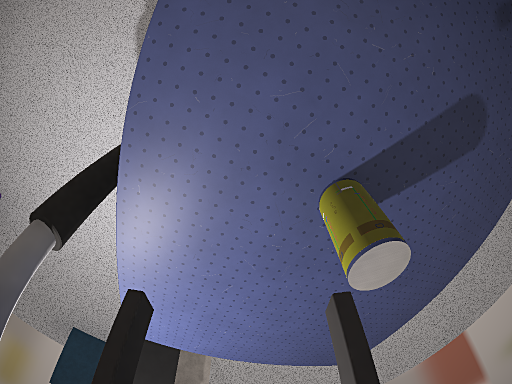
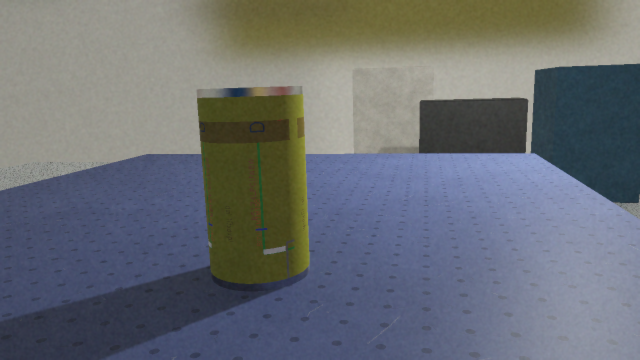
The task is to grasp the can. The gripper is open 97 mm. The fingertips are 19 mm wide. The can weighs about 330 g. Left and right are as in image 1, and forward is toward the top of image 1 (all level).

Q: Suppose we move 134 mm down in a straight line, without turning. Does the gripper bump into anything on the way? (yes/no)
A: no
